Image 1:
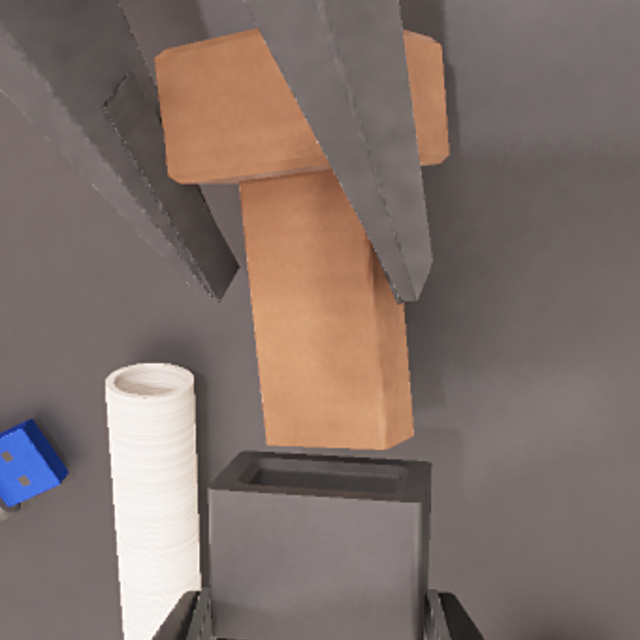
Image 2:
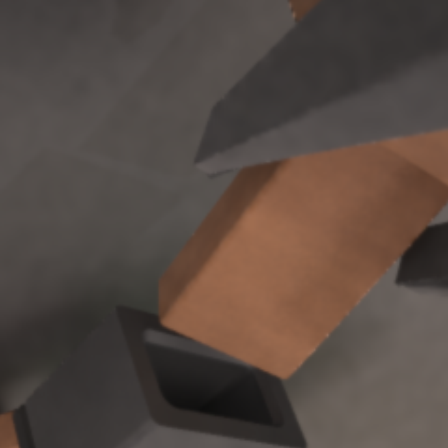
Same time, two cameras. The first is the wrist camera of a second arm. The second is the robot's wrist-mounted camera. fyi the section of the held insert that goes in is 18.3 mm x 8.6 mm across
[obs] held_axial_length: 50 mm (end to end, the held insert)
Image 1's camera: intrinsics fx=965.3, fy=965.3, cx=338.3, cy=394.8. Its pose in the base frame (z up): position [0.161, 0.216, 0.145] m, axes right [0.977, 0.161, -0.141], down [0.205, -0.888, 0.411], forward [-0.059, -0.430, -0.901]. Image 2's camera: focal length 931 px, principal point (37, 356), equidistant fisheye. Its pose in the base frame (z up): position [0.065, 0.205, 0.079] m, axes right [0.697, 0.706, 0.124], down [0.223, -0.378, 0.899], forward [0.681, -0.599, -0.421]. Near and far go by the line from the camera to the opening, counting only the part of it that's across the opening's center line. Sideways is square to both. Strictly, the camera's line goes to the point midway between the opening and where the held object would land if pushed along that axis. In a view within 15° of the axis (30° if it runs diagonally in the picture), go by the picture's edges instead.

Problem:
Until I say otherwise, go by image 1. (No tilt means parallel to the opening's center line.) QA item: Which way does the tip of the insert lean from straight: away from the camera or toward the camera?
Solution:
The tip leans 4° toward the camera.
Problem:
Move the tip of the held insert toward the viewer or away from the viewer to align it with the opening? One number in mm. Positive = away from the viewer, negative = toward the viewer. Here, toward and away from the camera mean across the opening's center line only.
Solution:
-5.3
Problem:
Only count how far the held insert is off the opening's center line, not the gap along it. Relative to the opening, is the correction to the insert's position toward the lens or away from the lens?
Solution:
Toward the lens
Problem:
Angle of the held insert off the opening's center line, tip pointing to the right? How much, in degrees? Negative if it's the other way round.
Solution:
6
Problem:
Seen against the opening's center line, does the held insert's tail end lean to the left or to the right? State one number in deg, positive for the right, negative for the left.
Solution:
-6
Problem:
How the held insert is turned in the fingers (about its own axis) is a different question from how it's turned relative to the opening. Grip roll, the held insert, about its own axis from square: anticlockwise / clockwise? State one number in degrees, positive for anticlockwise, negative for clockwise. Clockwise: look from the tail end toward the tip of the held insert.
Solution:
-2
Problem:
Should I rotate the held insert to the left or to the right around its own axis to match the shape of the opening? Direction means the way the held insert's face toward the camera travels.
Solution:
right
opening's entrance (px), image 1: (324, 474)
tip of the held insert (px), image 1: (339, 439)
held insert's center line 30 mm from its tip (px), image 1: (317, 207)
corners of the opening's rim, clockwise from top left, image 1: (261, 459), (401, 468), (394, 491), (243, 481)
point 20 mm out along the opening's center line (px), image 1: (325, 318)
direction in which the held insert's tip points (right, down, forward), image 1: [0.09, 0.98, 0.17]
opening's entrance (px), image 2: (216, 379)
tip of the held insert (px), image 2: (224, 329)
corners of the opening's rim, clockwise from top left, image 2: (146, 334), (256, 362), (280, 421), (169, 400)
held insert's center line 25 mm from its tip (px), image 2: (349, 176)
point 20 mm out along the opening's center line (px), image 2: (334, 274)
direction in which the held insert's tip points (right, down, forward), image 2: [-0.43, 0.63, 0.65]
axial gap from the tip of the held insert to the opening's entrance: 3.1 mm
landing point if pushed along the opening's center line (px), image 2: (207, 344)
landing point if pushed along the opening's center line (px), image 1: (339, 462)
